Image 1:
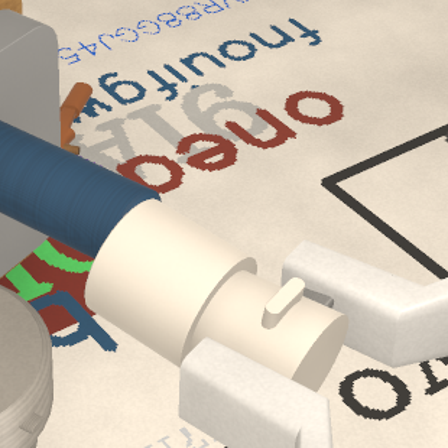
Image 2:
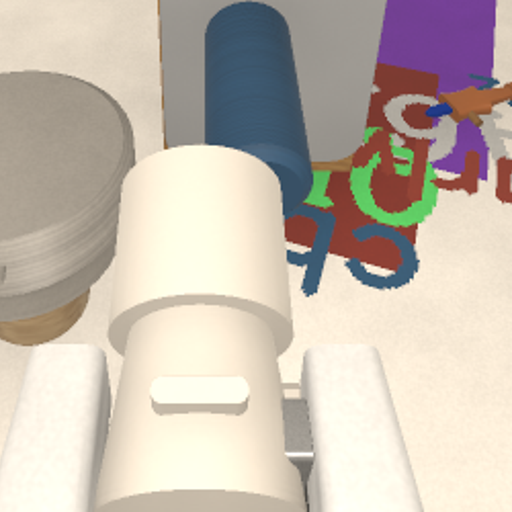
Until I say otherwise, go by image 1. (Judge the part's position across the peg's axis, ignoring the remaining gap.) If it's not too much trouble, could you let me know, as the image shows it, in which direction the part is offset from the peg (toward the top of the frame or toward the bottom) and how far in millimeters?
Toward the bottom of the frame, 5.6 mm
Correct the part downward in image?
No
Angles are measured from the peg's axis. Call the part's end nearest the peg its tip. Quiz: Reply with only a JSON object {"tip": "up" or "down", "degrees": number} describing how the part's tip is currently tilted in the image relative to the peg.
{"tip": "up", "degrees": 6}
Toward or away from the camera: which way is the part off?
Toward the camera
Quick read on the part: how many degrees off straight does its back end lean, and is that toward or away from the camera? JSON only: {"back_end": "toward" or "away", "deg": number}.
{"back_end": "away", "deg": 6}
